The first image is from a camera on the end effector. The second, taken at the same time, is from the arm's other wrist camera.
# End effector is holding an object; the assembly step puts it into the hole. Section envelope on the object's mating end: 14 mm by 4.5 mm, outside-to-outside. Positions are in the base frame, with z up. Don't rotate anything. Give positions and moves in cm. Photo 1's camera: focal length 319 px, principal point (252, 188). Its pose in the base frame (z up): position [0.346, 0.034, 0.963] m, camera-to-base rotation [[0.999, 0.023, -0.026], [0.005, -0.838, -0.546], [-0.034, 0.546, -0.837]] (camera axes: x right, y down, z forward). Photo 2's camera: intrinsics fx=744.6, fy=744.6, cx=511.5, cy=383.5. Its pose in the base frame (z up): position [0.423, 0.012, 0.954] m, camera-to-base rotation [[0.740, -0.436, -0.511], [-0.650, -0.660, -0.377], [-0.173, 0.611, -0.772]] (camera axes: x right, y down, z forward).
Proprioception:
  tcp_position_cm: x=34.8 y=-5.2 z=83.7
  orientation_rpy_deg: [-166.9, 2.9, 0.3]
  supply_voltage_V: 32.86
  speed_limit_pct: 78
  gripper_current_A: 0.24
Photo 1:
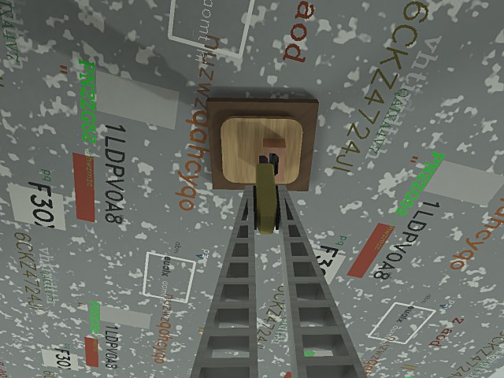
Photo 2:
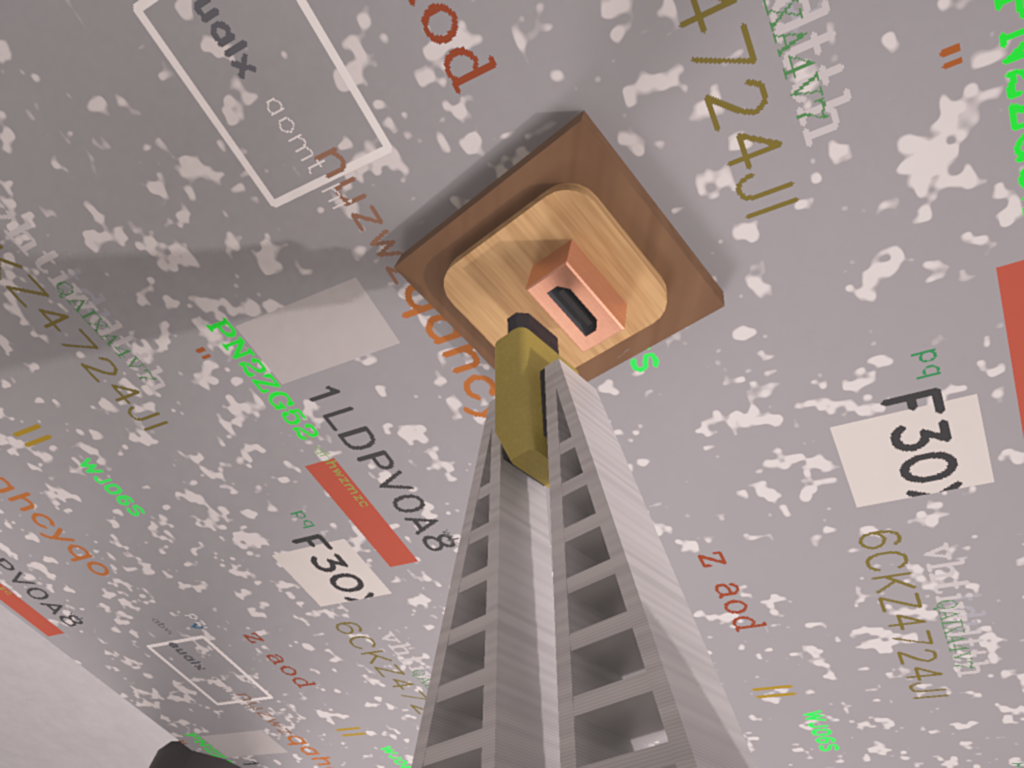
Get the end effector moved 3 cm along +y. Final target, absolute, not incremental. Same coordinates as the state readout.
x=34.8 y=-2.2 z=83.7
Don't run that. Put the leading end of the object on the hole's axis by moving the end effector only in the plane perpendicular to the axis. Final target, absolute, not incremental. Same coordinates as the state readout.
x=35.4 y=-5.7 z=83.7
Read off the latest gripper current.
0.24 A
